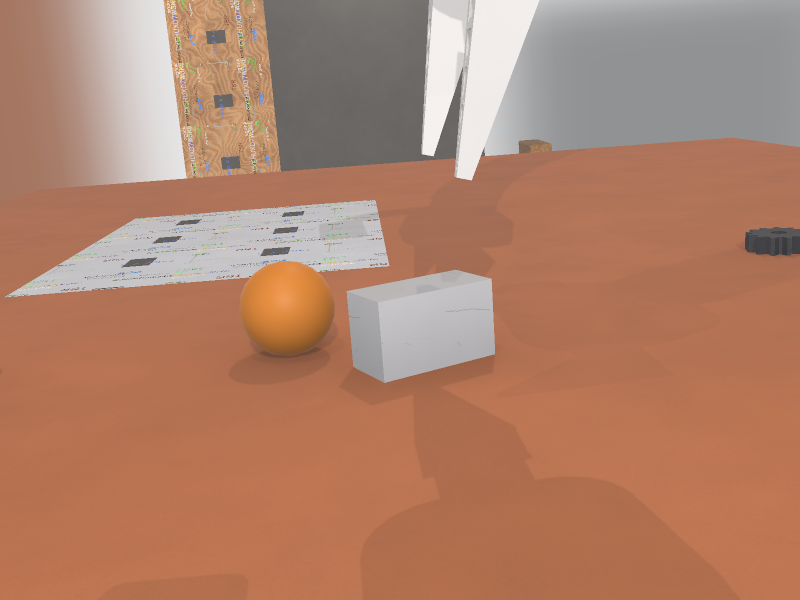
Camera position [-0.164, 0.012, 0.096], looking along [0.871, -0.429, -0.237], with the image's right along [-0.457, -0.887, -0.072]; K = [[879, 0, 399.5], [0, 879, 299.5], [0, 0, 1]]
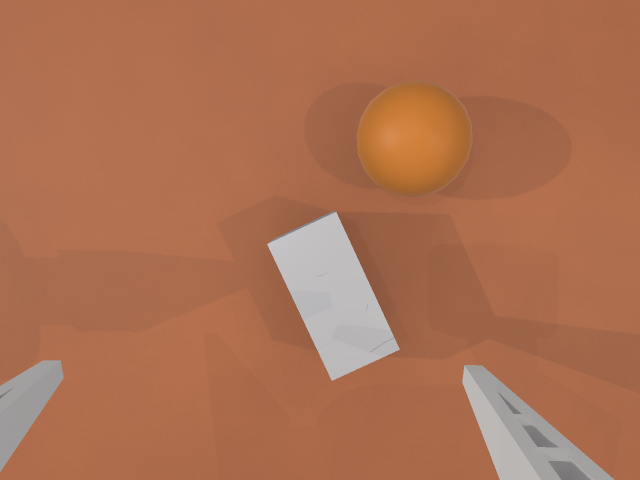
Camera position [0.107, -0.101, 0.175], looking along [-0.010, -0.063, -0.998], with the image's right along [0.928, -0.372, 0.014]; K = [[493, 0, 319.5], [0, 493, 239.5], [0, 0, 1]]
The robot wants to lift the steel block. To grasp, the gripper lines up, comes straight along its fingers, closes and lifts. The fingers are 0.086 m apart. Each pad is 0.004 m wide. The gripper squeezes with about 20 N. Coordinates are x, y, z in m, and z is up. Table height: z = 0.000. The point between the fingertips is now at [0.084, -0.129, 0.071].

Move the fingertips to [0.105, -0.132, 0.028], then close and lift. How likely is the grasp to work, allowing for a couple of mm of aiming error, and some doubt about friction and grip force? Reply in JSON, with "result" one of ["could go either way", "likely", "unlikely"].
{"result": "could go either way"}
